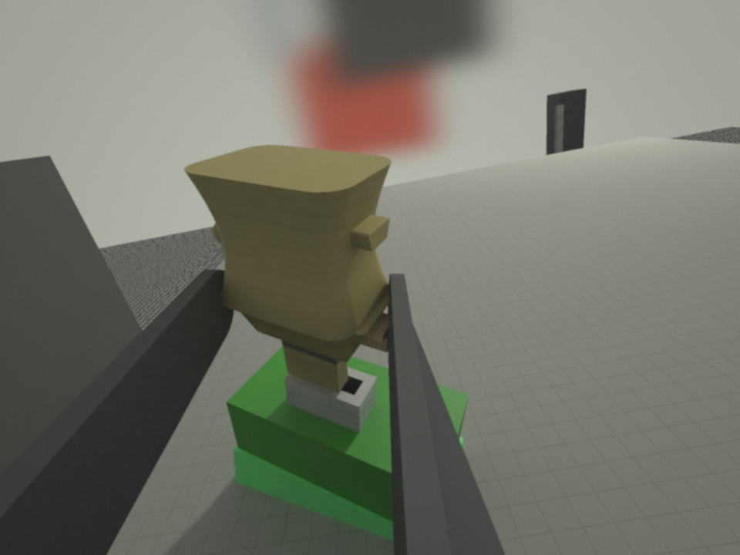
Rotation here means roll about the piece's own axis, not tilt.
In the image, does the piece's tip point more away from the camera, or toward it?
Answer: away

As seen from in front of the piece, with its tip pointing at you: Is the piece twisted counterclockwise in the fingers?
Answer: yes

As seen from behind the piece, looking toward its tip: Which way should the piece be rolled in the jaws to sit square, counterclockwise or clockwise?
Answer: counterclockwise

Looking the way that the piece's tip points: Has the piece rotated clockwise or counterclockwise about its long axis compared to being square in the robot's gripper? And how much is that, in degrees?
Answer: clockwise, 25°
